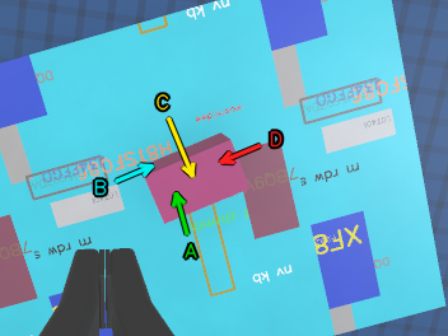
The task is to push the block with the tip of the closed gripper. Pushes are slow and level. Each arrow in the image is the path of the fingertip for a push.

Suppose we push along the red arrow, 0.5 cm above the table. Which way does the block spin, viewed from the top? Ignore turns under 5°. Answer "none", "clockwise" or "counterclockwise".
none

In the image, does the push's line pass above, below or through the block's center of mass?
Through it

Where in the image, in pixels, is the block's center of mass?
[193, 177]
